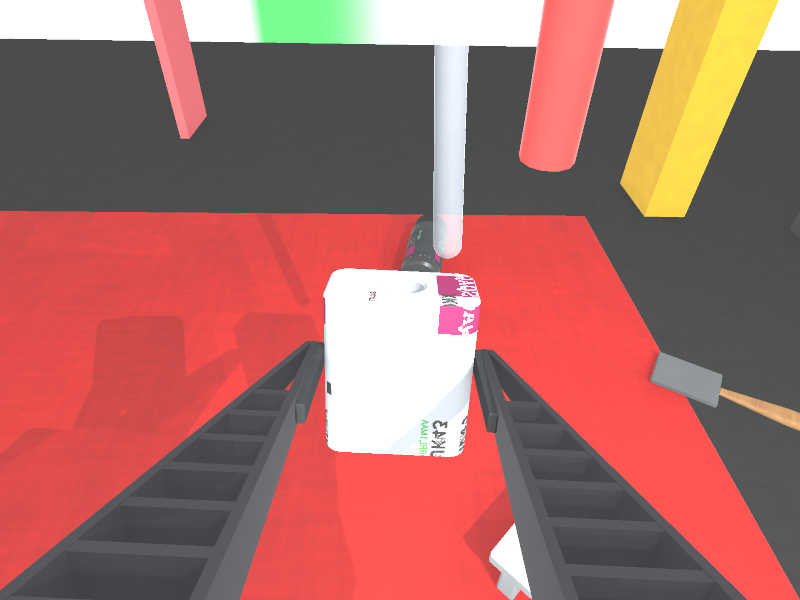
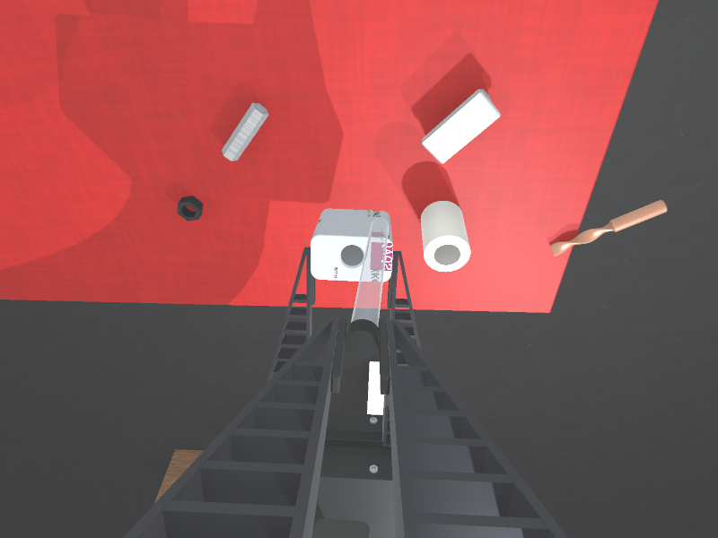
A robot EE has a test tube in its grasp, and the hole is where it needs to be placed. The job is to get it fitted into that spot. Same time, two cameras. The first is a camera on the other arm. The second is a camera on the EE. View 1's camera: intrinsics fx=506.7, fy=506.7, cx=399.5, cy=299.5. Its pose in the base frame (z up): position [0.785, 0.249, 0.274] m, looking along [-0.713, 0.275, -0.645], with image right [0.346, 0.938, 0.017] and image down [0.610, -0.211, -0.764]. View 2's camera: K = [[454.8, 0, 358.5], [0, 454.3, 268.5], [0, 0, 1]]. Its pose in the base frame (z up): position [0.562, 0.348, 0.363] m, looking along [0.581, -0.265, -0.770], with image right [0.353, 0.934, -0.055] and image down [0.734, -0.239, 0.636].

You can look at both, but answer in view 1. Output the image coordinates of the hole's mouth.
(403, 284)
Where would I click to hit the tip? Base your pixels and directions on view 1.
(447, 257)
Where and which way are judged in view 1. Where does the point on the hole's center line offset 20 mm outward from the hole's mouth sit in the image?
(407, 210)
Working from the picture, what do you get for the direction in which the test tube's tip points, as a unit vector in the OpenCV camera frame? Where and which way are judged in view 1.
[0.03, 0.88, 0.47]
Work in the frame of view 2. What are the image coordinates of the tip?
(380, 223)
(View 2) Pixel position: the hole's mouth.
(352, 256)
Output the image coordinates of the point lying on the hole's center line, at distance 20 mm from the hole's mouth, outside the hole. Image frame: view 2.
(350, 272)
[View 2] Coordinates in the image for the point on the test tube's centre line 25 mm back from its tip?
(376, 245)
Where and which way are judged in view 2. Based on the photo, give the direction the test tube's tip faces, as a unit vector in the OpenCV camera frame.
[0.10, -0.46, 0.88]
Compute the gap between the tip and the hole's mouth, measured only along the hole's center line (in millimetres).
2.2 mm
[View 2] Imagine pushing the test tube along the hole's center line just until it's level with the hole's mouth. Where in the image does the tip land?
(380, 222)
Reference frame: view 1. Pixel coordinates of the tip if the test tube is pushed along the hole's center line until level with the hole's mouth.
(446, 263)
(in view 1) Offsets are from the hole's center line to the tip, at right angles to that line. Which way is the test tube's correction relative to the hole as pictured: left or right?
Left
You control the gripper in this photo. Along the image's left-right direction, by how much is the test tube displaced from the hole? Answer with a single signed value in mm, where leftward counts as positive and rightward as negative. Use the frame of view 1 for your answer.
-11.8 mm
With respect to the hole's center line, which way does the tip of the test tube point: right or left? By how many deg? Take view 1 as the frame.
Right, 4°
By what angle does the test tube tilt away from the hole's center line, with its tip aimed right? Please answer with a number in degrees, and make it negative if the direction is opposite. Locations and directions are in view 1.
+4
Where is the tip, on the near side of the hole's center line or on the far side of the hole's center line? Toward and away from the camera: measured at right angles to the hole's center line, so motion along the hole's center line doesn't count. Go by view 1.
Far side
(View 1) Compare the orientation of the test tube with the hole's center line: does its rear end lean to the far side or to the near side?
Near side
